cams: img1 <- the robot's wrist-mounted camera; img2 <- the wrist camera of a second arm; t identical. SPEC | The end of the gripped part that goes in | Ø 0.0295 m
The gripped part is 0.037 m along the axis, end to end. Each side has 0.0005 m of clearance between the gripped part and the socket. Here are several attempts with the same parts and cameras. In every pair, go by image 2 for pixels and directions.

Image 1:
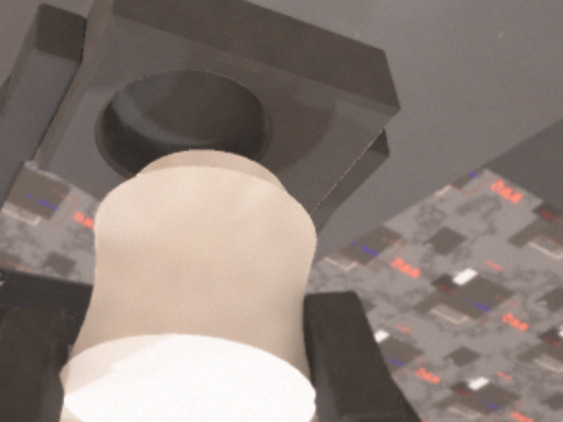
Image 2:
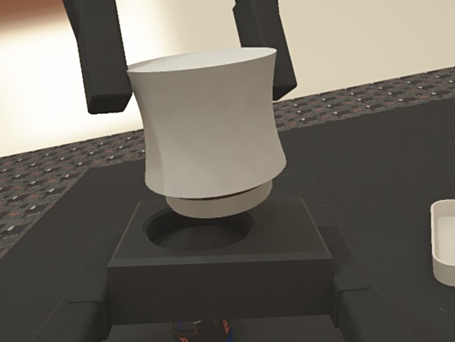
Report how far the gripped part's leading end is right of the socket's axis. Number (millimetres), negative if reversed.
6

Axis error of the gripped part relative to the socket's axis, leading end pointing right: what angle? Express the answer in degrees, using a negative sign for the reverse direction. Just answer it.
7

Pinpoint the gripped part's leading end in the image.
(220, 193)

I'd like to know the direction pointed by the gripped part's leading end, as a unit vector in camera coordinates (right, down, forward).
[0.10, 0.94, 0.32]

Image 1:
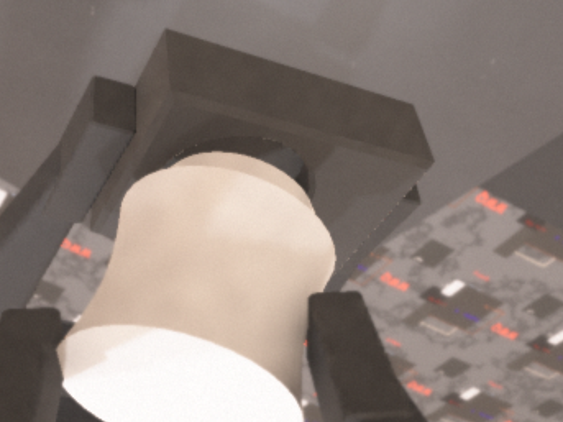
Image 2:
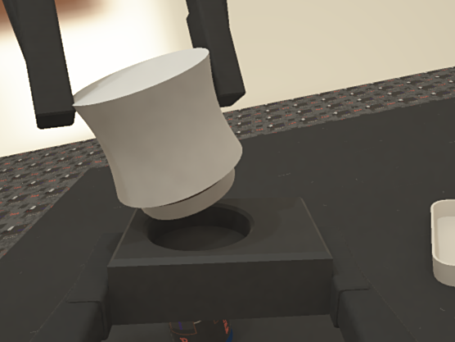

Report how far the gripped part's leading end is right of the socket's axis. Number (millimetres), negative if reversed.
-2

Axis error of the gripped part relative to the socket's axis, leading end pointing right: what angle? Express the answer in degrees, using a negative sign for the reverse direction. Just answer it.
19

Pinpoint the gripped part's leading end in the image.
(189, 190)

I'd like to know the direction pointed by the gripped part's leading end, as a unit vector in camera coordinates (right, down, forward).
[0.28, 0.86, 0.42]

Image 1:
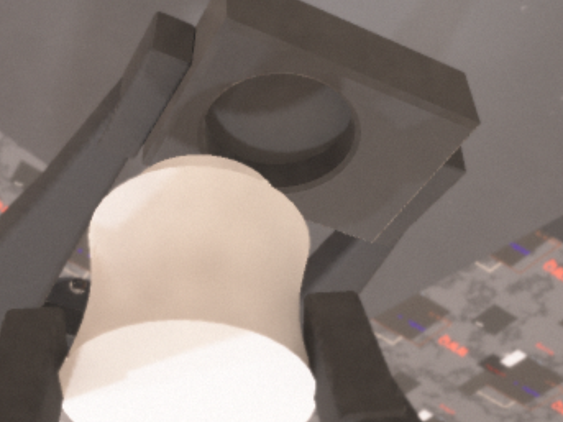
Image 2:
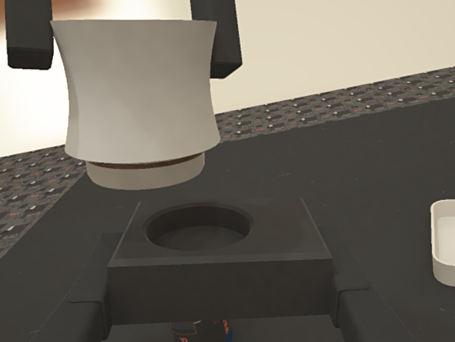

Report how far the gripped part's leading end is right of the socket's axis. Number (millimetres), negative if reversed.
-13

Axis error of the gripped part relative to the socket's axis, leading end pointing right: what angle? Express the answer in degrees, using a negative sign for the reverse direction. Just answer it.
1

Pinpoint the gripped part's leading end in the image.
(148, 170)

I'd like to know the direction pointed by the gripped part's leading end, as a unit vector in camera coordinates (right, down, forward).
[0.00, 0.97, 0.26]

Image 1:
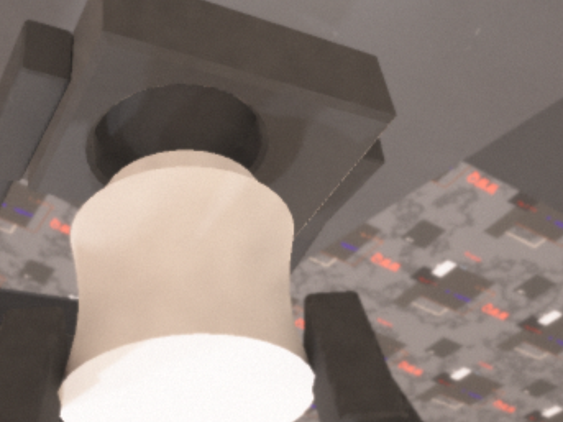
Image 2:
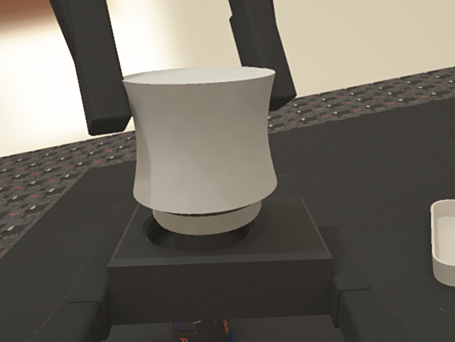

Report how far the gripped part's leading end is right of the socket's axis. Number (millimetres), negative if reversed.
3

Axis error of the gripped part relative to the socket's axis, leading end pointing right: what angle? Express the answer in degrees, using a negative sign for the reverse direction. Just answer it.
2

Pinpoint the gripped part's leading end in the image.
(208, 210)

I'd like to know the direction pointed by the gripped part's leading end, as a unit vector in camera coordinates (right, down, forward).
[0.03, 0.96, 0.27]

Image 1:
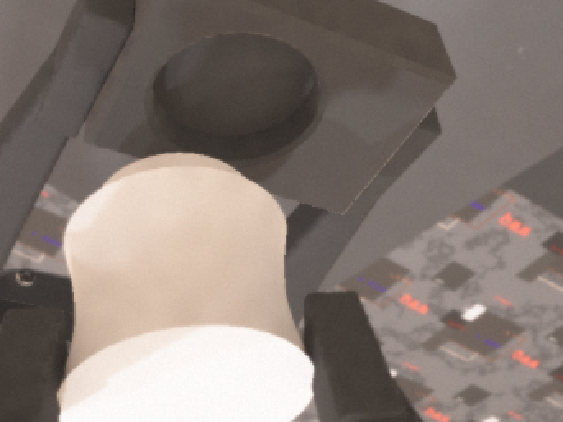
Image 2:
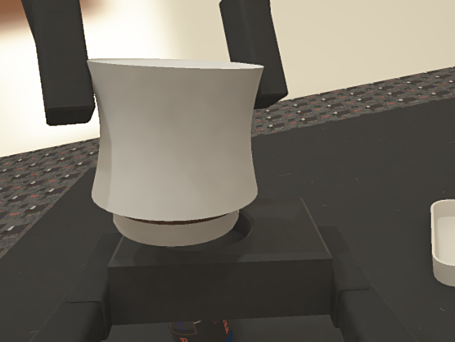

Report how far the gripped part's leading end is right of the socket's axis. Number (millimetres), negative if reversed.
-6

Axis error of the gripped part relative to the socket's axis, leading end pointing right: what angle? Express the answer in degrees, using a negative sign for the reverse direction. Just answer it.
-2

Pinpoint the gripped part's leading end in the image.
(177, 219)

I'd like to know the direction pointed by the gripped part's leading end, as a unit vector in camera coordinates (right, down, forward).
[-0.05, 0.97, 0.23]

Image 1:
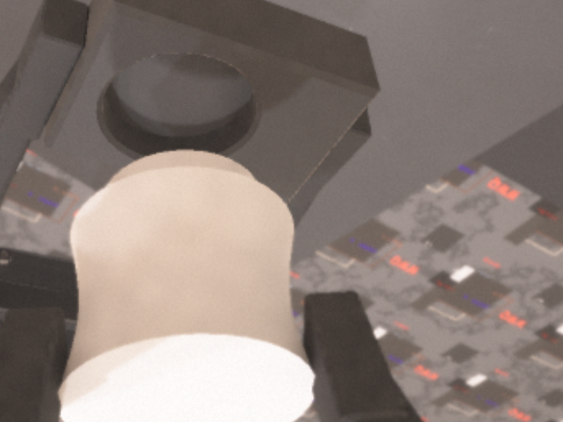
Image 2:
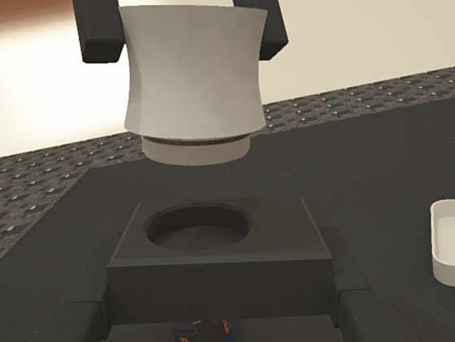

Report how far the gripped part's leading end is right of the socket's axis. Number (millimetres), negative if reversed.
0

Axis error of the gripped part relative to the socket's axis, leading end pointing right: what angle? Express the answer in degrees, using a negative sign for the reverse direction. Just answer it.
0

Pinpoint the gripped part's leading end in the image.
(197, 150)

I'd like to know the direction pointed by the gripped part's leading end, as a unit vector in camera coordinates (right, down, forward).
[-0.01, 0.97, 0.25]
